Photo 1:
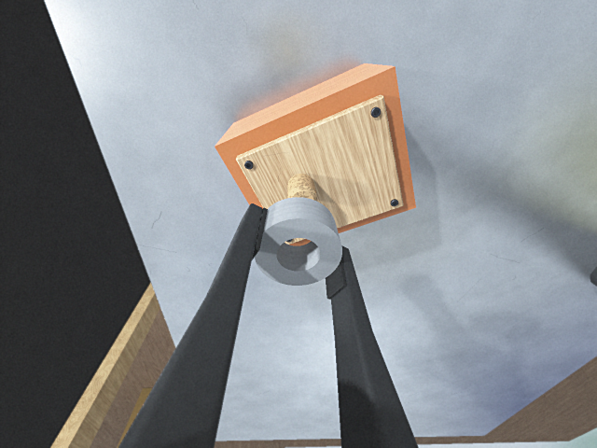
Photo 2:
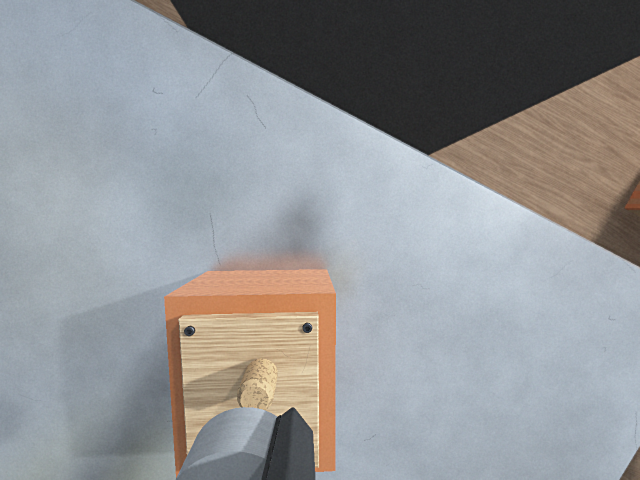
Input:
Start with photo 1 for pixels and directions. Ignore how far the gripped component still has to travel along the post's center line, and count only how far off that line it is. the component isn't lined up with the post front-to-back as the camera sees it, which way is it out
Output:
forward, toward the camera
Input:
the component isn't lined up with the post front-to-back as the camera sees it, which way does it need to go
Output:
back, away from the camera
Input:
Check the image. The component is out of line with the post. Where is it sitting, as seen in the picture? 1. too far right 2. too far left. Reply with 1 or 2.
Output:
2
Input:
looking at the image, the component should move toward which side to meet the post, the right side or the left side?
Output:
the right side
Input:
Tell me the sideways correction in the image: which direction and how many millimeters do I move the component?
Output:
Right, 3.5 mm
